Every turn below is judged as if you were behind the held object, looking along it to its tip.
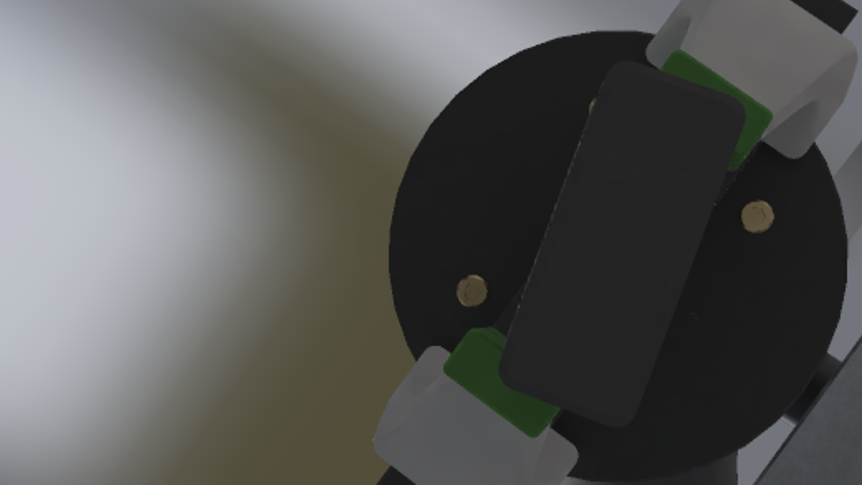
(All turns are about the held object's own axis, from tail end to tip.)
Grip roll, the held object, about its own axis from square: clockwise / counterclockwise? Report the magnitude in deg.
Clockwise, 16°
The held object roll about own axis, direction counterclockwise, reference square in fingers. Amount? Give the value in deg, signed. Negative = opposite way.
-16
